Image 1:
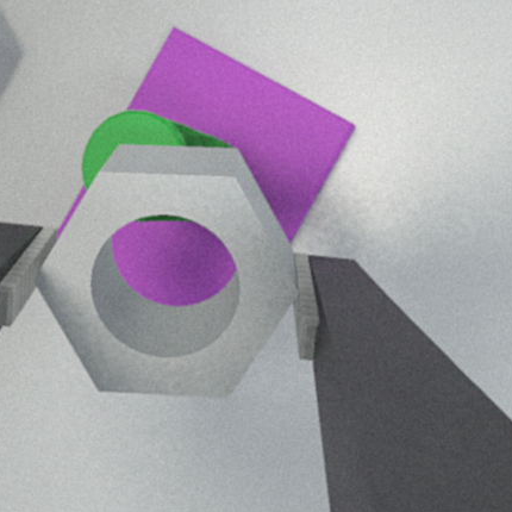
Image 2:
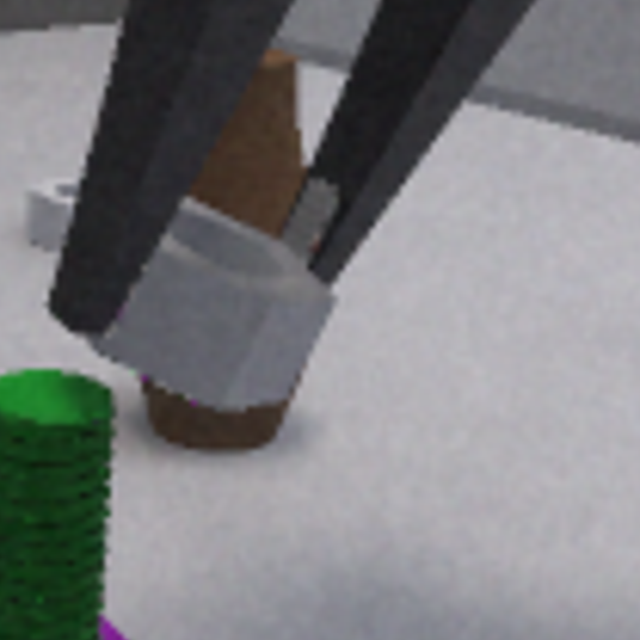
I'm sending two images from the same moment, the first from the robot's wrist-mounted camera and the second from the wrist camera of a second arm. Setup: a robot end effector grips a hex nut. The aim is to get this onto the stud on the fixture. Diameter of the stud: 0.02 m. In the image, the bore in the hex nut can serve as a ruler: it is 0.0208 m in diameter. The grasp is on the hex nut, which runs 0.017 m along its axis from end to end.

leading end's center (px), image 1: (176, 244)
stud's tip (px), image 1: (131, 165)
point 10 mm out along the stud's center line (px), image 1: (111, 161)
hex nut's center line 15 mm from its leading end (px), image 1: (166, 281)
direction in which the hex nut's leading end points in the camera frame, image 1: [0.06, -0.14, 0.99]
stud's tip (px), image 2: (48, 391)
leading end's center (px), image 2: (168, 346)
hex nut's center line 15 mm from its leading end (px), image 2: (213, 255)
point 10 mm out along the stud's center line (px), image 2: (52, 326)
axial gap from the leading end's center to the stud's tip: 0.75 cm
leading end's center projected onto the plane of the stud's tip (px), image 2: (164, 395)
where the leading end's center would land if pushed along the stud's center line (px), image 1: (188, 243)
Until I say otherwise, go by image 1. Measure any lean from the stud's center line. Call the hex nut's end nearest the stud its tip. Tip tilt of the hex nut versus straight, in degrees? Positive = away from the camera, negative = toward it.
+12°
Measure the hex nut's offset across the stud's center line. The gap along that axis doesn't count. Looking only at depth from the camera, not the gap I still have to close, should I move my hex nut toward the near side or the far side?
Toward the far side.
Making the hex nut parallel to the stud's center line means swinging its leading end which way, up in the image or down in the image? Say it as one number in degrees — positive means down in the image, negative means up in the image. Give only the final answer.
17
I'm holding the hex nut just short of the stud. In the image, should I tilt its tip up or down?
Down
